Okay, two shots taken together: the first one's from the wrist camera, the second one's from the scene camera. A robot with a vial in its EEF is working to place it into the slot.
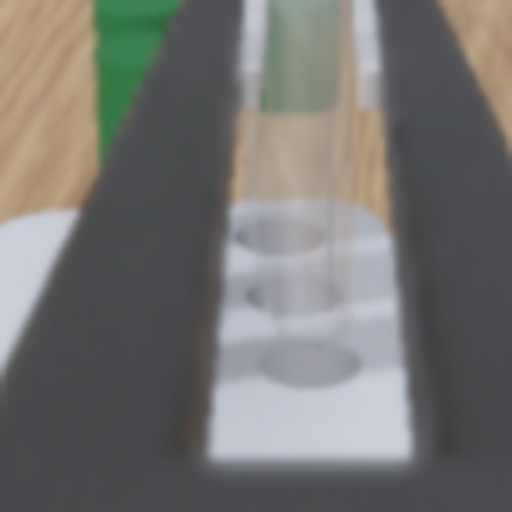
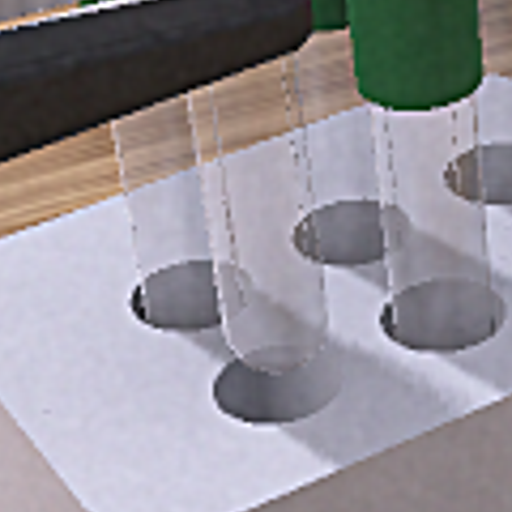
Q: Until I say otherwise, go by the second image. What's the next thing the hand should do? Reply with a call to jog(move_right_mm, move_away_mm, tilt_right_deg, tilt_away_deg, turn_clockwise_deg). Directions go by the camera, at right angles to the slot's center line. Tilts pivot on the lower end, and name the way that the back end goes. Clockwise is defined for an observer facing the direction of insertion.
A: jog(-0.6, -0.2, 0, 0, 0)
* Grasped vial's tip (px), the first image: (310, 343)
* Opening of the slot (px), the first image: (310, 364)
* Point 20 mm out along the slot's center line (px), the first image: (310, 187)
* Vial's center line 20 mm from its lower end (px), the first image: (310, 165)
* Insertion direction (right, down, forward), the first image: [0.00, 0.95, 0.32]
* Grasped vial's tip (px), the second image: (281, 361)
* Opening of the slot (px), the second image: (277, 384)
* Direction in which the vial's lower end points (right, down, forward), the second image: [0.06, 0.83, 0.55]
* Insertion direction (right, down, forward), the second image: [0.06, 0.83, 0.55]
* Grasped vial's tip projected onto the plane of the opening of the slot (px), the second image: (284, 381)
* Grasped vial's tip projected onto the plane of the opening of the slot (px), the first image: (310, 361)
